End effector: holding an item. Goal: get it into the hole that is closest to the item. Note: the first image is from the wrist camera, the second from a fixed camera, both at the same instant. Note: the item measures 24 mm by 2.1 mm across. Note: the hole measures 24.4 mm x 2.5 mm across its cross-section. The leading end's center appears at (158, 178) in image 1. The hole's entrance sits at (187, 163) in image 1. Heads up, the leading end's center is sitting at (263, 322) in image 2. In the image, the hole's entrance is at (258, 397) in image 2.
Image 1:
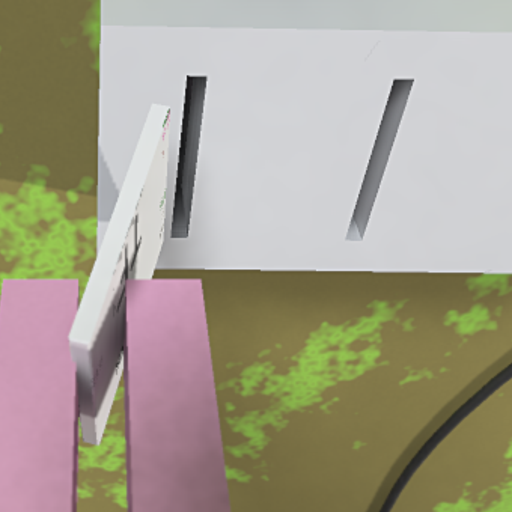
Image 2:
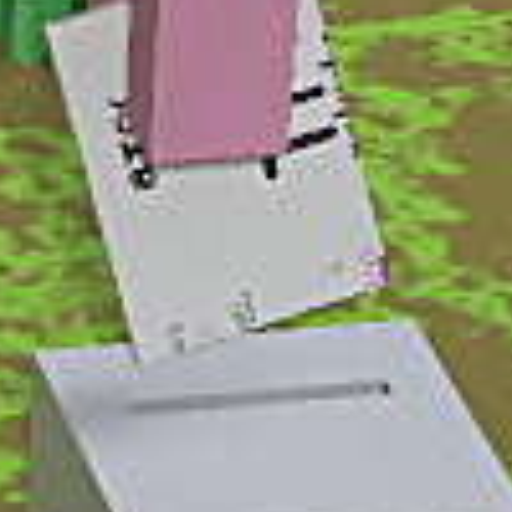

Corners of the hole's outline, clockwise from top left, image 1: (186, 75), (207, 75), (187, 238), (170, 238)
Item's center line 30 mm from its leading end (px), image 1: (90, 383)
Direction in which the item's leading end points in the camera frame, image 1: [0.28, -0.84, 0.46]
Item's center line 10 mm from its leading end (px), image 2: (235, 218)
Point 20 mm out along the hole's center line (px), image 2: (271, 199)
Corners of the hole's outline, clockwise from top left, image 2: (123, 402), (384, 379), (392, 393), (129, 416)
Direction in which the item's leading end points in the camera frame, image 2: [0.25, 0.91, 0.33]
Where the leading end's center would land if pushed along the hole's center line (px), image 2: (260, 374)
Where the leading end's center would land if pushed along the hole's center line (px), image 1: (156, 154)
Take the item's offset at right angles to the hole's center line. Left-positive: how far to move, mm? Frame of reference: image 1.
-4 mm
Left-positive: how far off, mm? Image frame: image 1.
4 mm
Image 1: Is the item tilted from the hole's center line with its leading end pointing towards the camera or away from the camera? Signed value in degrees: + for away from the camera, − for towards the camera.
-12
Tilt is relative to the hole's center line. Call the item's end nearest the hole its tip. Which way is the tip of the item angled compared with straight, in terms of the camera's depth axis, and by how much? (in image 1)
Toward the camera, 12°
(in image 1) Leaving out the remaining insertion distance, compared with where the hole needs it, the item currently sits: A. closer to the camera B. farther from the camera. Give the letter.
A
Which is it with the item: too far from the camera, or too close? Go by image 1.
Too close to the camera, 2 mm.
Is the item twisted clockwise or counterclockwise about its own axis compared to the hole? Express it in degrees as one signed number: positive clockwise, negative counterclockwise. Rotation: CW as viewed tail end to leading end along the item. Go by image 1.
-1
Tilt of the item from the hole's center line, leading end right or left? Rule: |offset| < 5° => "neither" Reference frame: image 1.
Right
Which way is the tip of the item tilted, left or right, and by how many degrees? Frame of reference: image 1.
Right, 18 degrees
